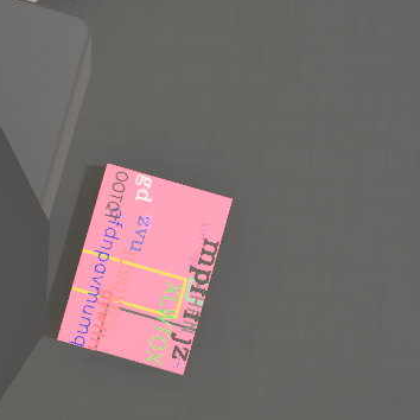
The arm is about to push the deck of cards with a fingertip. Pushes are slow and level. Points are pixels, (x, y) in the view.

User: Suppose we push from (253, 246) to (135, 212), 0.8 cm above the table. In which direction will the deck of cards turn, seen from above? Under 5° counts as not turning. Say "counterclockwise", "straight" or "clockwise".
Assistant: counterclockwise
